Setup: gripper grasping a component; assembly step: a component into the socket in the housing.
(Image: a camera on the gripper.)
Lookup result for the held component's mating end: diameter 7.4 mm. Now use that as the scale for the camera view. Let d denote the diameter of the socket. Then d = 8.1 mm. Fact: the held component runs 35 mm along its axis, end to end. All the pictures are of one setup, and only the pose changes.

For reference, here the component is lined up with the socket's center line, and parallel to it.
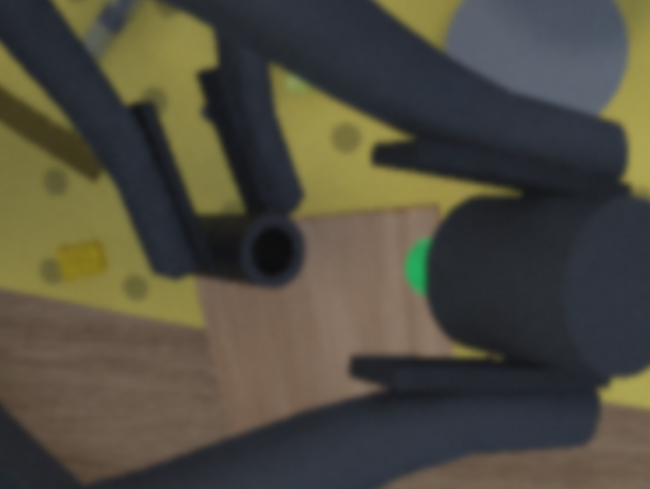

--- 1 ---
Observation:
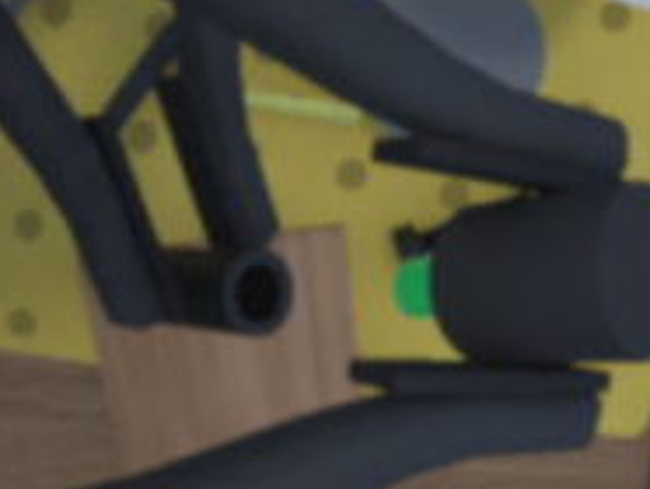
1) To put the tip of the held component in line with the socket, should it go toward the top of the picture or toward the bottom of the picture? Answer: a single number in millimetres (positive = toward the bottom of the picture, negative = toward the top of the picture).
2.0
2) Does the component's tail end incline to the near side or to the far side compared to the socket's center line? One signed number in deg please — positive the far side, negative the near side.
0
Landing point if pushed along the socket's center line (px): [295, 281]

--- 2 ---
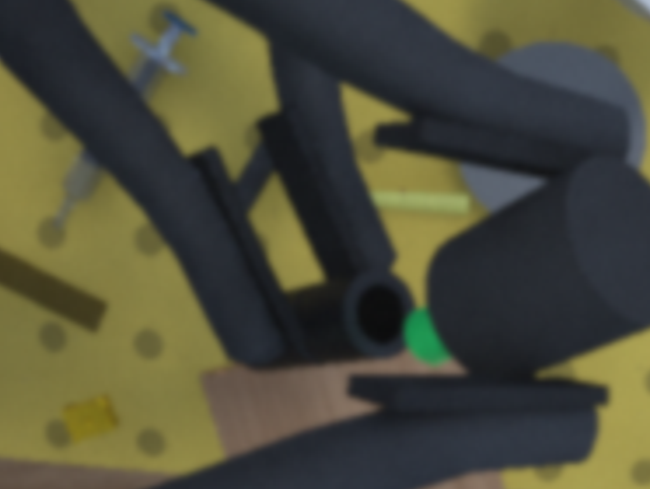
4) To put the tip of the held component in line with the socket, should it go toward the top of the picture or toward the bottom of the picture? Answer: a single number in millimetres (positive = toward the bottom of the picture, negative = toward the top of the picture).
-3.9
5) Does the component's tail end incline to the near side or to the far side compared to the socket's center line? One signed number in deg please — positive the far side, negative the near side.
3
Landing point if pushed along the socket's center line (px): [382, 343]

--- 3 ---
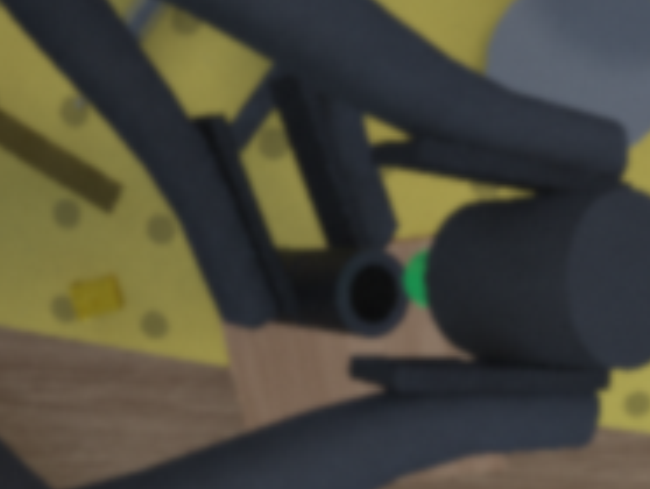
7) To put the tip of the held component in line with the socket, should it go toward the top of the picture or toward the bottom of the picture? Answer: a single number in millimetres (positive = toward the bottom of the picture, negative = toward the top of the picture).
2.5
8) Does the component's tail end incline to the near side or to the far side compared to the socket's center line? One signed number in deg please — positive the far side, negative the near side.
0
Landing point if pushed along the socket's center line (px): [379, 275]

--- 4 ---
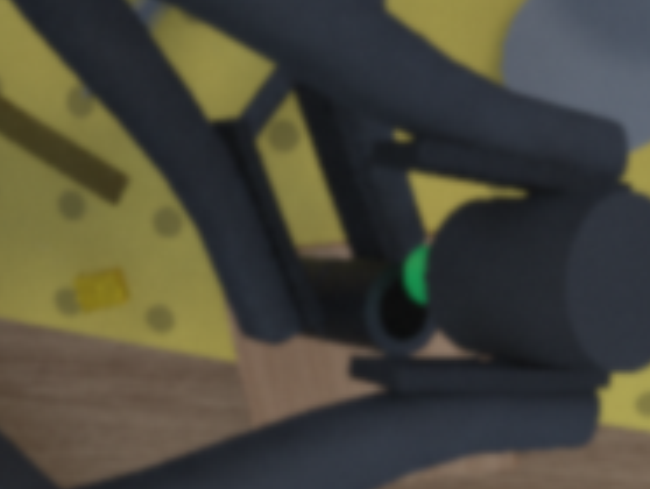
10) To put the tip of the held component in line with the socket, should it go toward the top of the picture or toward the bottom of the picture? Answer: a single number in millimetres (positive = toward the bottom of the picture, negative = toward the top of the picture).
4.8
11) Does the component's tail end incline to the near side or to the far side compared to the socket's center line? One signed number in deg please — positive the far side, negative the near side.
0
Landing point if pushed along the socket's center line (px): [414, 272]

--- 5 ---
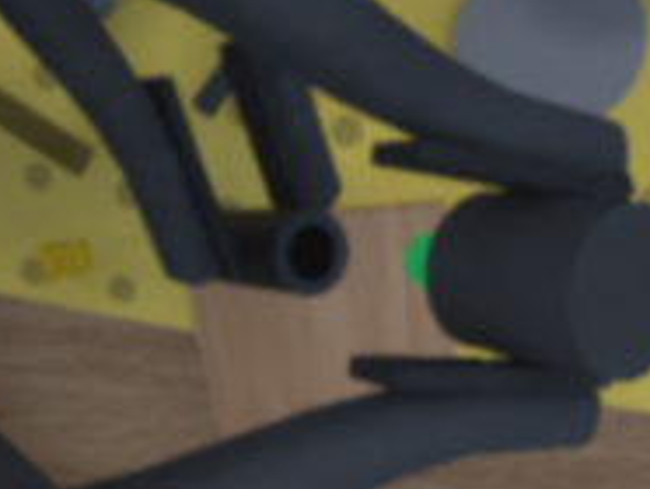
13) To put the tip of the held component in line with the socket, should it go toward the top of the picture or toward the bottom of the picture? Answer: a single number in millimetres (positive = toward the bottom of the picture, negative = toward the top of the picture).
0.5
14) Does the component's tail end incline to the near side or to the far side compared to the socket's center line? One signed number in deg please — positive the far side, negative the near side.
0
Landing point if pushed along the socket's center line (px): [342, 252]

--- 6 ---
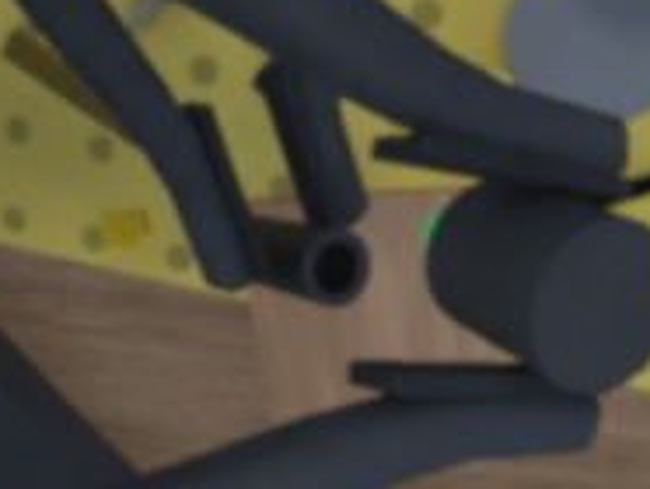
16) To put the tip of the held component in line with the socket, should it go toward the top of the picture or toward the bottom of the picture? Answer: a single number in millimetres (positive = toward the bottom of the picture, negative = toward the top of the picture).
7.9
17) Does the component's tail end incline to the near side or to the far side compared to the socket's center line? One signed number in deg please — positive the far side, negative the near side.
-5
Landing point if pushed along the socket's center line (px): [343, 217]

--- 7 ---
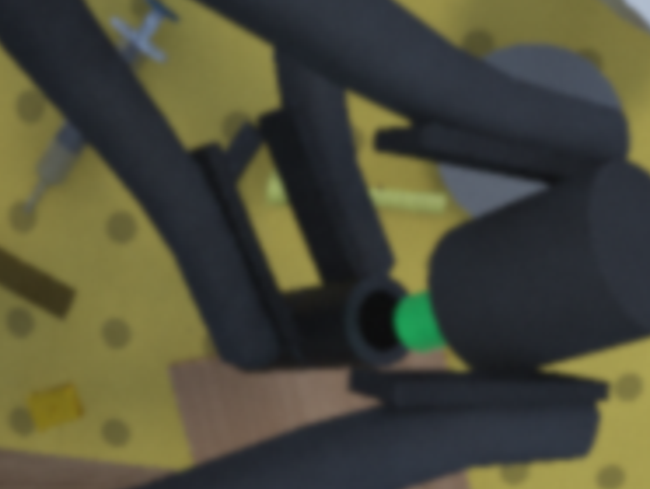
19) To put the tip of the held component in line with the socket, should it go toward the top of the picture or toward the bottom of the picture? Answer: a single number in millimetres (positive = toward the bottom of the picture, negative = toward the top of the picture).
-0.9
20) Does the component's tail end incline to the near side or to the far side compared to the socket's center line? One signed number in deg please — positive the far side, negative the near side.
5
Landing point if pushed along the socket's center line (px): [375, 328]
